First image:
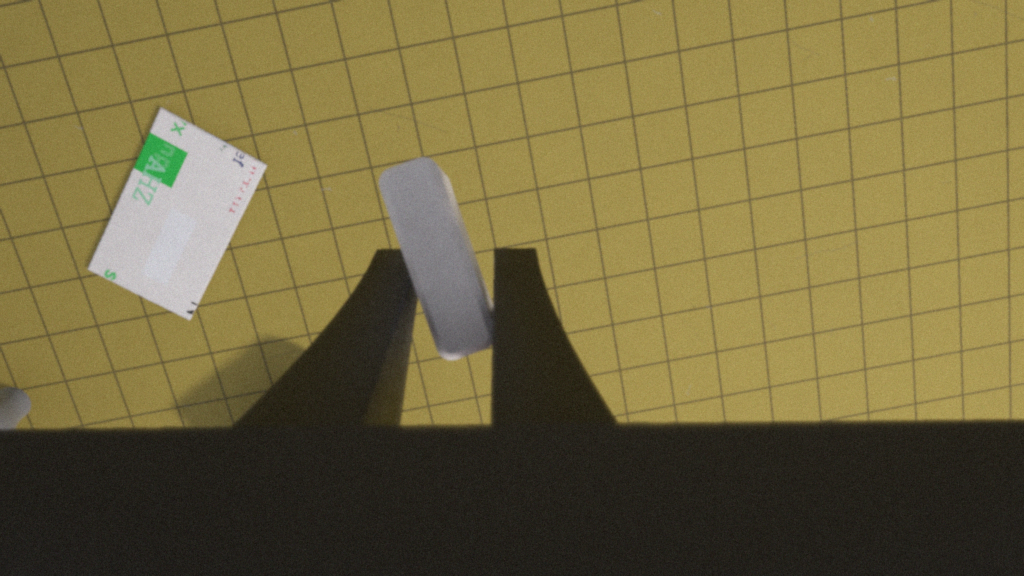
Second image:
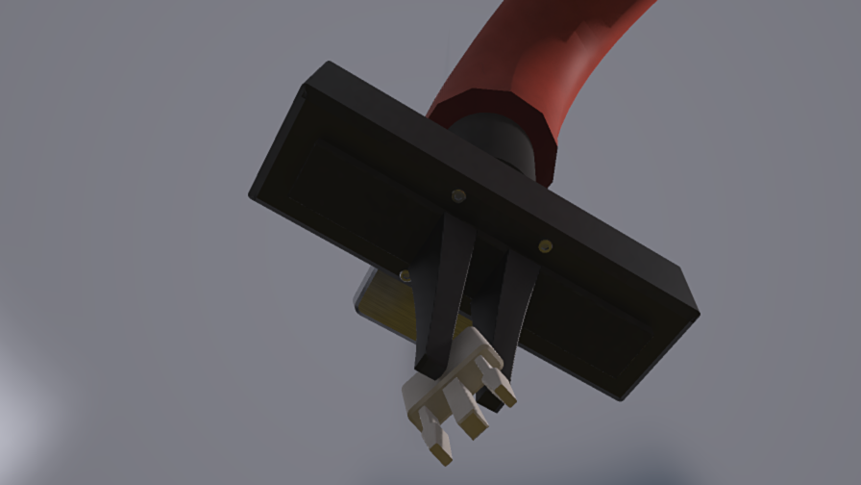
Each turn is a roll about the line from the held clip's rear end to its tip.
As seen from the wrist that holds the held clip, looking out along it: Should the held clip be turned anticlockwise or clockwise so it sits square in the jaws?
Clockwise
